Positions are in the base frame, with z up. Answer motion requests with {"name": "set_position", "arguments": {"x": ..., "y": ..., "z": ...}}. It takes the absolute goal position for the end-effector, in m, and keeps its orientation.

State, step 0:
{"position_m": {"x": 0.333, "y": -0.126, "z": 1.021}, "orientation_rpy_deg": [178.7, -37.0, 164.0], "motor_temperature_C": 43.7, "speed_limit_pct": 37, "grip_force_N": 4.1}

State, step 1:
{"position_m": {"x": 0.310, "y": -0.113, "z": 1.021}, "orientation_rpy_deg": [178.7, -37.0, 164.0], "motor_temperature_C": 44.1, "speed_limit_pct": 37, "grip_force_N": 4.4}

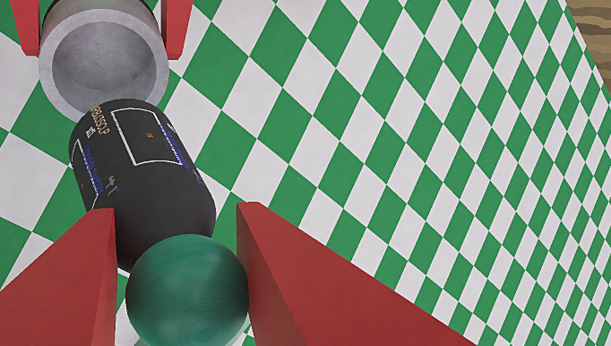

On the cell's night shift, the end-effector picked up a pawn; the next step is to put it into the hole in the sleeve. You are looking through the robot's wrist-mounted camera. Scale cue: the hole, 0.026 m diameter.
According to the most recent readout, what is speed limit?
37%
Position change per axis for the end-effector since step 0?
{"x": -0.023, "y": 0.013, "z": 0.000}
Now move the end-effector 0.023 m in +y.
{"name": "set_position", "arguments": {"x": 0.310, "y": -0.090, "z": 1.021}}
